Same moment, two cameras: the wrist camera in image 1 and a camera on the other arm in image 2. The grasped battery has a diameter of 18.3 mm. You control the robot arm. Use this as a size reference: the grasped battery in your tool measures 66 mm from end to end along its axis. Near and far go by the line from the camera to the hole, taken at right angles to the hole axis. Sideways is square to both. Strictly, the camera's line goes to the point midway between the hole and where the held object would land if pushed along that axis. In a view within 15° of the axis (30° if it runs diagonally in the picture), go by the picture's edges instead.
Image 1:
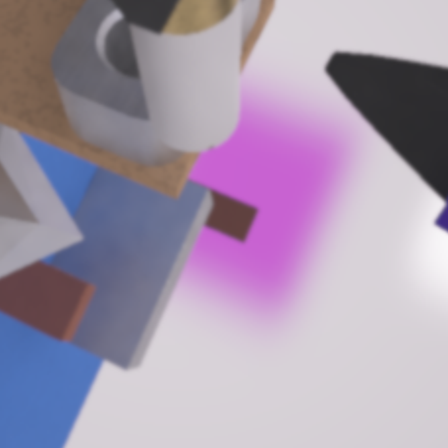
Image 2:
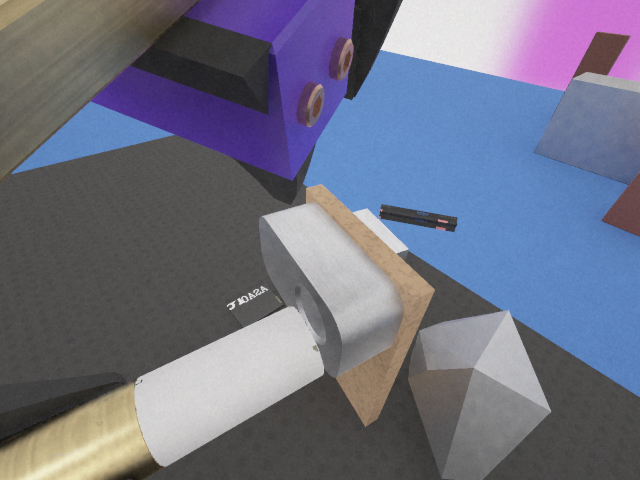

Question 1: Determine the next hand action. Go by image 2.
Swing the grasped battery's back end 4° nearer to the camera, pivoting on its tip. Move the grasped battery 6.1 mm toward the top of the picture and 29.4 mm further from the camera. Then guide it straight in.
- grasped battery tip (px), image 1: (194, 113)
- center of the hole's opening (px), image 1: (143, 40)
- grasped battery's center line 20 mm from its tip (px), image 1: (188, 53)
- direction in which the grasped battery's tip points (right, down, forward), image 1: [0.07, 0.45, 0.89]
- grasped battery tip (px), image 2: (306, 339)
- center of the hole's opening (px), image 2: (309, 314)
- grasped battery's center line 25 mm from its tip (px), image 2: (206, 391)
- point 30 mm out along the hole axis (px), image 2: (225, 351)
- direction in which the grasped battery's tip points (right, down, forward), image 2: [0.87, -0.35, 0.35]
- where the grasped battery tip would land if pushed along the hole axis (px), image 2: (347, 319)
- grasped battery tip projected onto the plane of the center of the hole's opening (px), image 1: (193, 141)
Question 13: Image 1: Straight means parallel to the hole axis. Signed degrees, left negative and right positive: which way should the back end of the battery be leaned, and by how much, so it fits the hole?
+4°
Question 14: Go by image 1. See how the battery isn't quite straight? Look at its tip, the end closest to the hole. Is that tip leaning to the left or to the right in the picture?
Right
